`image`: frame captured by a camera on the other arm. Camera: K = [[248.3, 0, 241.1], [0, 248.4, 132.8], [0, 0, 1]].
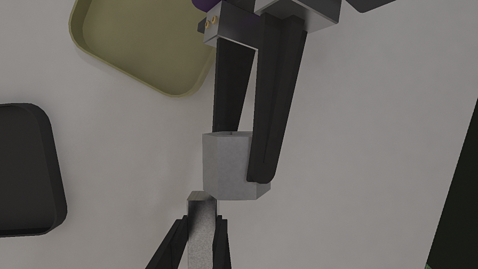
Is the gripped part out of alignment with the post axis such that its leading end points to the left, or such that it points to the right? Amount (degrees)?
0°
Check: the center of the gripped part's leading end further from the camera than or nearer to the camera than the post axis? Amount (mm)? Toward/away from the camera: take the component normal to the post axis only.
further, 0.2 mm
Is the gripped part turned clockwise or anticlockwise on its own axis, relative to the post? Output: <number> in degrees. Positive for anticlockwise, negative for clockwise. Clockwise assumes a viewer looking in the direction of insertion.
-29
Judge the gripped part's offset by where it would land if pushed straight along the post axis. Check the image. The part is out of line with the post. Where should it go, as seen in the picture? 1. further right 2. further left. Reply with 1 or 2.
2
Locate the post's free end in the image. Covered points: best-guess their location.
(203, 195)
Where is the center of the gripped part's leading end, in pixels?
(236, 190)
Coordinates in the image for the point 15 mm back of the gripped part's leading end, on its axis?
(236, 156)
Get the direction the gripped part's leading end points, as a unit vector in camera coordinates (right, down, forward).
[0.00, 1.00, 0.09]
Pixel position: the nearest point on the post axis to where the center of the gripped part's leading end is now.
(203, 191)
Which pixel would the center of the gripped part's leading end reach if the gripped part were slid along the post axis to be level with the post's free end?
(236, 194)
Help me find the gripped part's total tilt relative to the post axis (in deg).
0°
